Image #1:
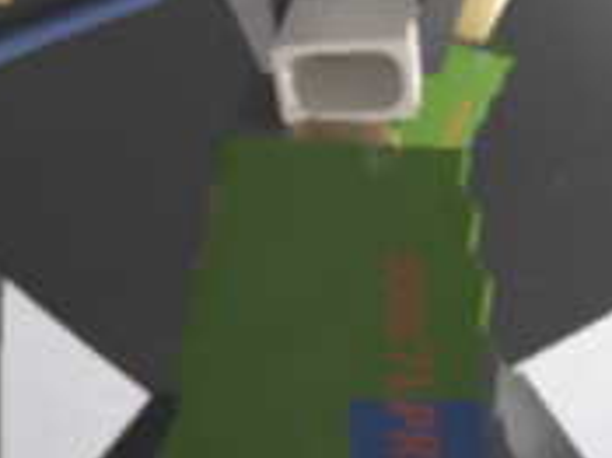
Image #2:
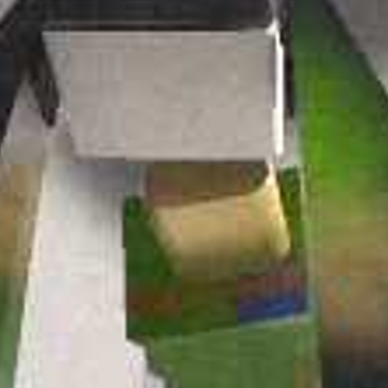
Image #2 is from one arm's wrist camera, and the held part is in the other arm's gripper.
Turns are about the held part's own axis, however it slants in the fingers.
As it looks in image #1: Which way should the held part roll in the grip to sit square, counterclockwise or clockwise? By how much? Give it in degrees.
9 degrees counterclockwise
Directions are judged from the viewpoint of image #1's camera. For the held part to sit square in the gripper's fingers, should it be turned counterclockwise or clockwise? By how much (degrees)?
9 degrees counterclockwise
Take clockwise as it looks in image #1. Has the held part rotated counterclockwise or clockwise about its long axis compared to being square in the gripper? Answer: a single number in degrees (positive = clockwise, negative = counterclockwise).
9
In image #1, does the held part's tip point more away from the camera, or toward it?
away
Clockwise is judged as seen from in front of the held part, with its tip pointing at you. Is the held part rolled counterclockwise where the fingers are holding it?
yes
